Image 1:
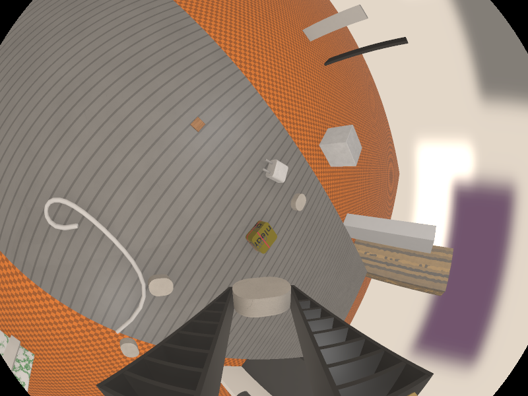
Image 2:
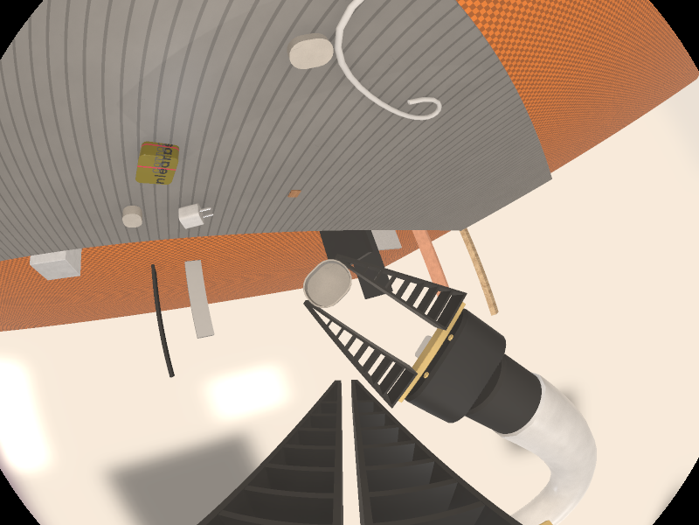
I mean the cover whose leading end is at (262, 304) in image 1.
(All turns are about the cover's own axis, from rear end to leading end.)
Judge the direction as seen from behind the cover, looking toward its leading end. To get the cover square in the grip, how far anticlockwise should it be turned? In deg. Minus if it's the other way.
-11
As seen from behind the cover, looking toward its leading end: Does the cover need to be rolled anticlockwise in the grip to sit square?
no
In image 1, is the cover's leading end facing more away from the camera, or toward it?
away
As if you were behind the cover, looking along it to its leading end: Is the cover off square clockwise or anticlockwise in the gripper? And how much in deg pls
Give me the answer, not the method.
anticlockwise, 11°
